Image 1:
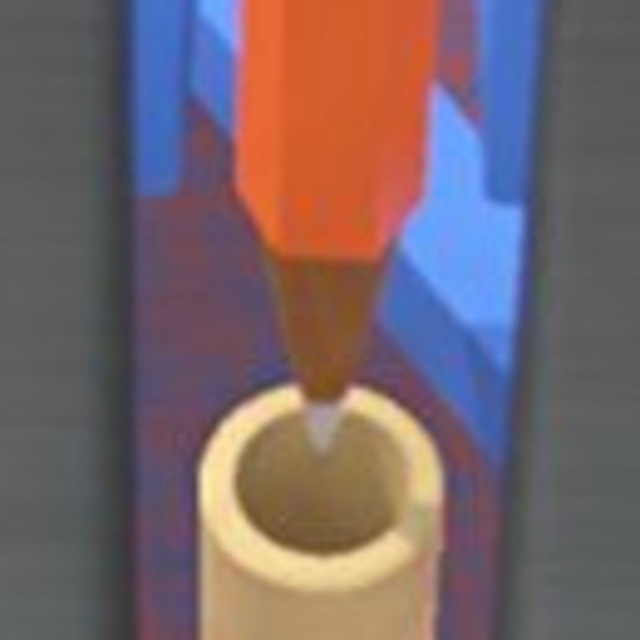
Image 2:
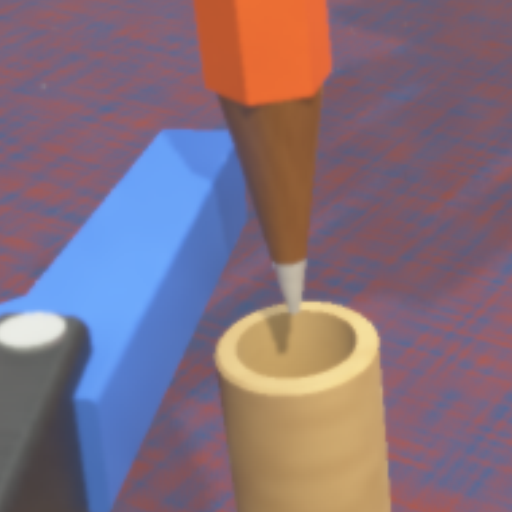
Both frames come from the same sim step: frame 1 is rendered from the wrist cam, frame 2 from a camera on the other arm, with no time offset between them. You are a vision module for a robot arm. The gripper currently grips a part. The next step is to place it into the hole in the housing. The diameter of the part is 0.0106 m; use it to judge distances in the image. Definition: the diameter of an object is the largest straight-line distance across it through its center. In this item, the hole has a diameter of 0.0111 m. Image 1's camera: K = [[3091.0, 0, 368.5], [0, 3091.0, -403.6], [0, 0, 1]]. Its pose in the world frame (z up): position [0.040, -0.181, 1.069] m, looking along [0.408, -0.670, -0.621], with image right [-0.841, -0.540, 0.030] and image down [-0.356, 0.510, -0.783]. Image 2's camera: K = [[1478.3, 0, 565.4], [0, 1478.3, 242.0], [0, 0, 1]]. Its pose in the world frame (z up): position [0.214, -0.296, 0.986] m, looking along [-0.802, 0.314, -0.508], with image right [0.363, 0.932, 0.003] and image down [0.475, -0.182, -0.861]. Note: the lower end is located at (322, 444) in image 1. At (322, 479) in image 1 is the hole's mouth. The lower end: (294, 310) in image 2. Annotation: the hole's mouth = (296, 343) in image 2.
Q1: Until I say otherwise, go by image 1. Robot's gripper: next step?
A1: It's lined up and straight, so slide it straight in.
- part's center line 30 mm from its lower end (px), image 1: (334, 106)
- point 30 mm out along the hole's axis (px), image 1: (333, 150)
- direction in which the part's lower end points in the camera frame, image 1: [-0.03, 0.78, 0.62]
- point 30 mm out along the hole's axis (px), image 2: (263, 39)
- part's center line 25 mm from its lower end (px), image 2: (266, 55)
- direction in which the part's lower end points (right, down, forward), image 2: [0.00, 0.86, 0.51]
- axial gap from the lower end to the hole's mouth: 4 mm
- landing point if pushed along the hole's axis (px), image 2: (298, 343)
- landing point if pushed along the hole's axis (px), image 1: (320, 480)
